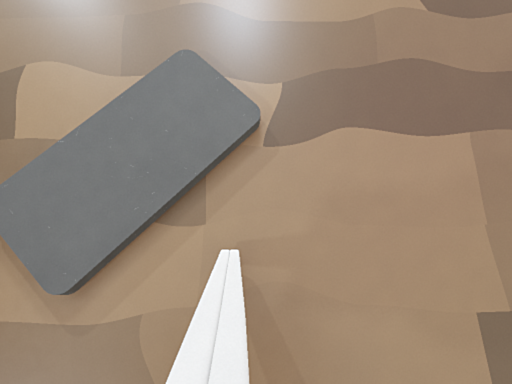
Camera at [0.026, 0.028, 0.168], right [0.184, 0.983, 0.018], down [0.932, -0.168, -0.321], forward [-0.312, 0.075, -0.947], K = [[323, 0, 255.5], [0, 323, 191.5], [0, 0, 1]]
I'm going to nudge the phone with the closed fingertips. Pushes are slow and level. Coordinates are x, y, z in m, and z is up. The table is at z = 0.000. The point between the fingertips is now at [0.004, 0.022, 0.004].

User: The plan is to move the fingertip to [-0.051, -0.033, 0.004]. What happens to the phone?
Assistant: It slides, and turns clockwise by about 20° (seen from above).
